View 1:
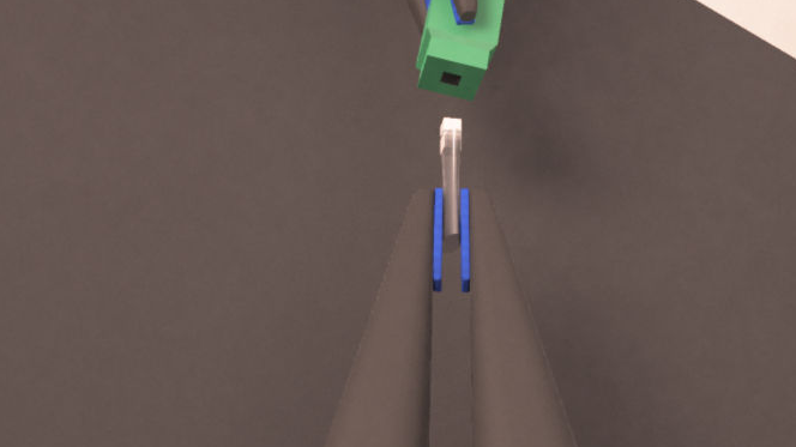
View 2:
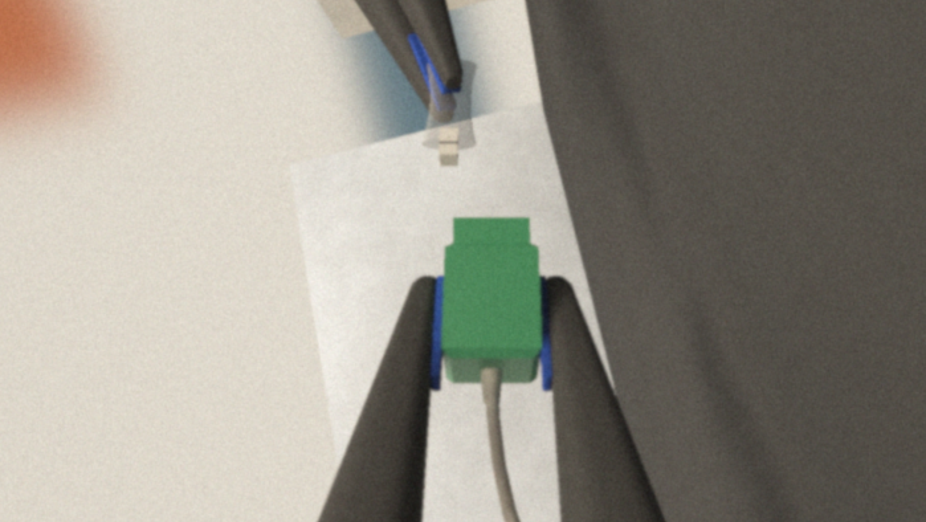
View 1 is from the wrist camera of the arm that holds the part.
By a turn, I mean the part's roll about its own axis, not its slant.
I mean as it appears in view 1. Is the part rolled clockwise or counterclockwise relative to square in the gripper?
Clockwise
